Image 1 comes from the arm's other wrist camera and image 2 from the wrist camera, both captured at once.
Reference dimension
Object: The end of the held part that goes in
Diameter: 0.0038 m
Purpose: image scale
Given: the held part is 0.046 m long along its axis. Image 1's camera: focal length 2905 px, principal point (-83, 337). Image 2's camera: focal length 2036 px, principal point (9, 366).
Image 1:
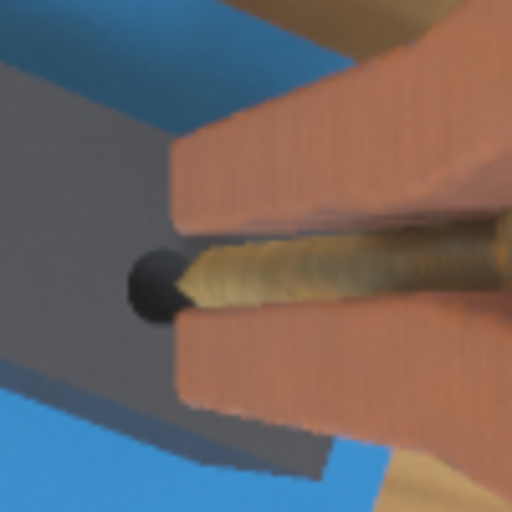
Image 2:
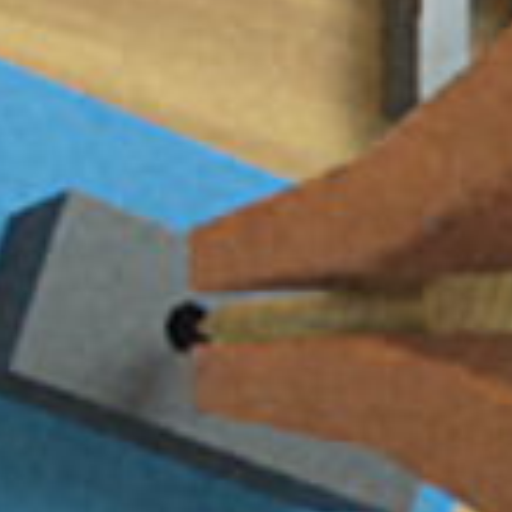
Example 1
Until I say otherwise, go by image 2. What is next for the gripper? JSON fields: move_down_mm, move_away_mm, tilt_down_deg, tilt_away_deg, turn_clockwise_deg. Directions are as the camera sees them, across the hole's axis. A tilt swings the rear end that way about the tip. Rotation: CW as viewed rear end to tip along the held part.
{"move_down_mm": -0.2, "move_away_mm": 0.0, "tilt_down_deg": -2, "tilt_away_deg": -1, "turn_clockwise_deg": 0}
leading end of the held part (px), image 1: (181, 284)
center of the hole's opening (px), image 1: (162, 287)
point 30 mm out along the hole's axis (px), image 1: (399, 287)
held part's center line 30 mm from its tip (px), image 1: (418, 263)
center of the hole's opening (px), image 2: (189, 328)
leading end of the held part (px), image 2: (202, 328)
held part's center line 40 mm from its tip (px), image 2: (441, 307)
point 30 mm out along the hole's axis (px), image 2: (345, 300)
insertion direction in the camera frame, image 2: [-0.28, 0.05, 0.96]
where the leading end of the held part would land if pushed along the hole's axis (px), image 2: (189, 330)
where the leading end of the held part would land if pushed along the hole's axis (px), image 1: (162, 284)
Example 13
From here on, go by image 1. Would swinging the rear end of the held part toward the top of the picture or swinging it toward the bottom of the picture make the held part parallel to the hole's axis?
down
